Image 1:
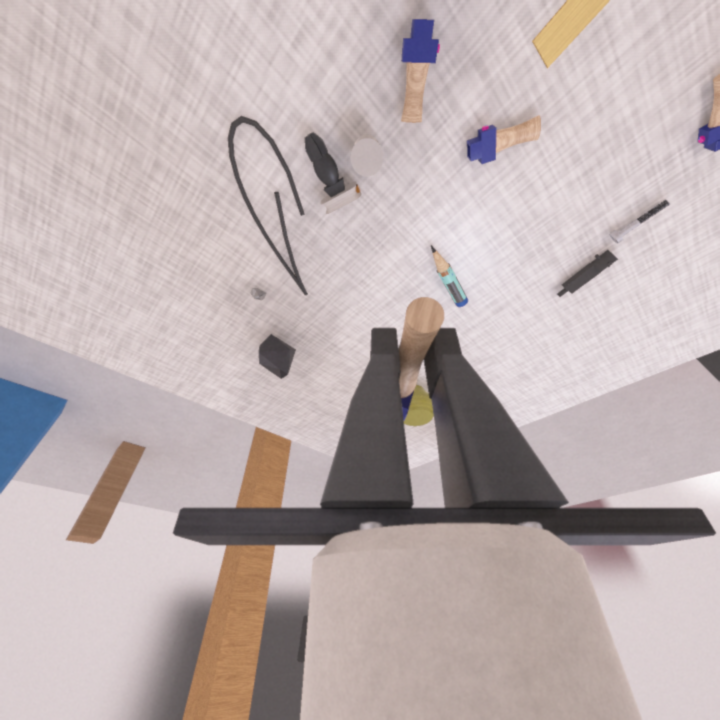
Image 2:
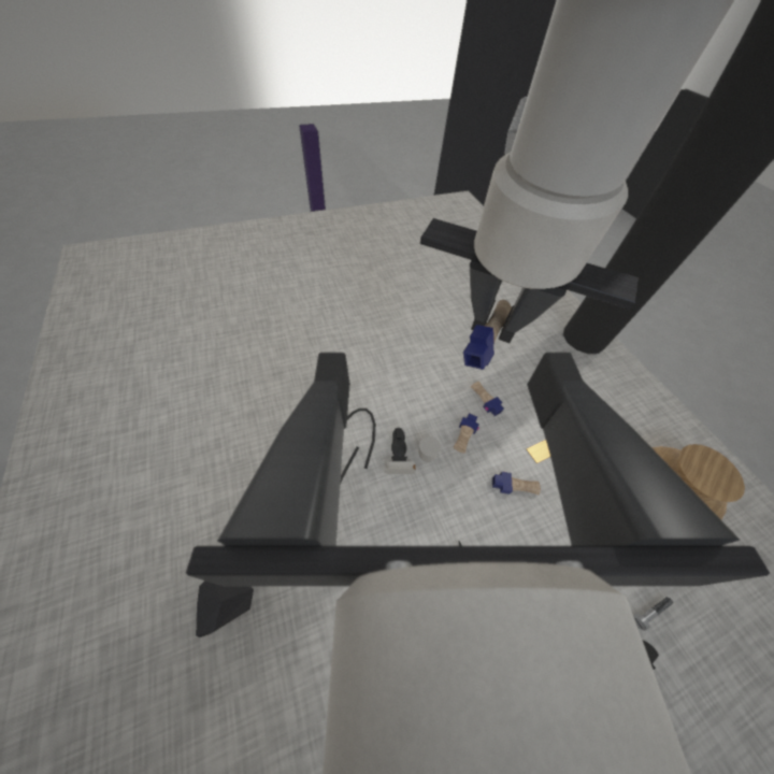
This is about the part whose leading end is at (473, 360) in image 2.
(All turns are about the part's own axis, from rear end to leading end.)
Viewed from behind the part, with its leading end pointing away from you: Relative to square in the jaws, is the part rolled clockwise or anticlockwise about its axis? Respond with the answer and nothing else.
Clockwise
